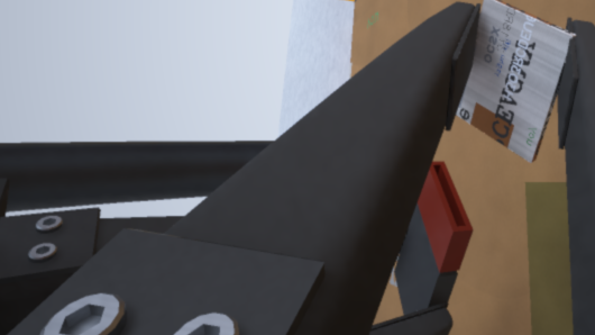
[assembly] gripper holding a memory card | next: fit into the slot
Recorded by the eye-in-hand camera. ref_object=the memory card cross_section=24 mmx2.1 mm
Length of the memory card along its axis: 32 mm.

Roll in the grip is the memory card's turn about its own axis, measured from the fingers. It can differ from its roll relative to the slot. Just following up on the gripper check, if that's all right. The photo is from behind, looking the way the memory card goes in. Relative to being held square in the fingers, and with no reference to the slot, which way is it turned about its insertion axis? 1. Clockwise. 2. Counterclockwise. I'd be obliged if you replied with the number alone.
1
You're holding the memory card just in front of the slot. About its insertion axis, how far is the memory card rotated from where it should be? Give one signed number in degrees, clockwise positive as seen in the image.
-31°
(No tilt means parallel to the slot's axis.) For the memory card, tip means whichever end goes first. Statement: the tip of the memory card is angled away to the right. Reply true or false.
true
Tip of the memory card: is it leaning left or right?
Right.
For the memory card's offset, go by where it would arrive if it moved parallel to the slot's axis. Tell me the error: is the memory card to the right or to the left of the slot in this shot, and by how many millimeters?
To the right, 6 millimeters
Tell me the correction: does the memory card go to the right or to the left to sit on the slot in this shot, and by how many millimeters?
To the left, 6 millimeters
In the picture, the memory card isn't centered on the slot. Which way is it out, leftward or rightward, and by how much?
Rightward, 6 mm
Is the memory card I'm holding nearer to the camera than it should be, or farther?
It's nearer than it should be.
